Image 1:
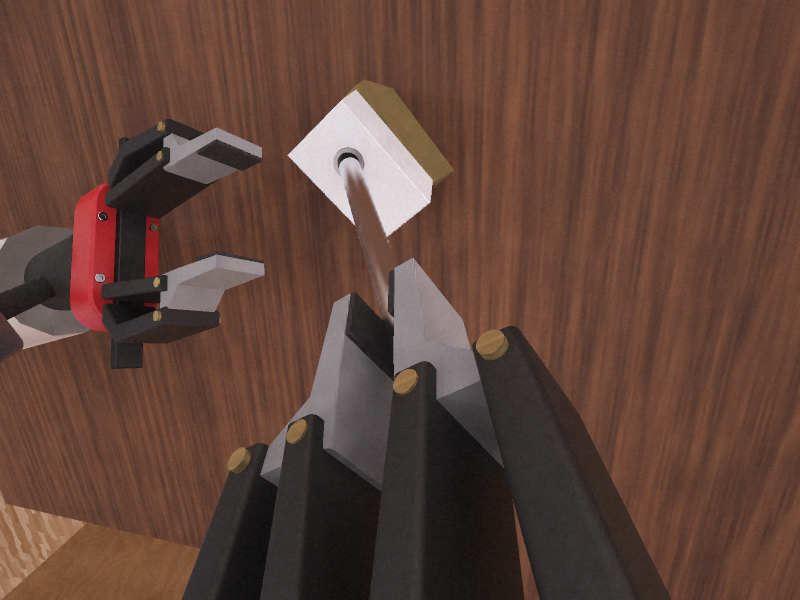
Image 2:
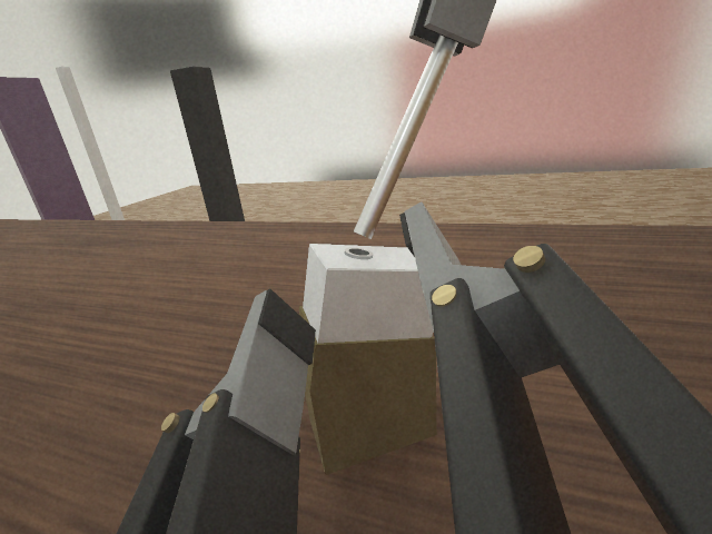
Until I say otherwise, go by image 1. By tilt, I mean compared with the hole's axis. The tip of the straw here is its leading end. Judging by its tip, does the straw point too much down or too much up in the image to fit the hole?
up

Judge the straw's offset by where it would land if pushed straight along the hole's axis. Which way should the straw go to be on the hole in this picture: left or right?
left

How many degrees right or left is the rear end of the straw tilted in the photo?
18° right.

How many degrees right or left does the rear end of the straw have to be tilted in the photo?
18° left.
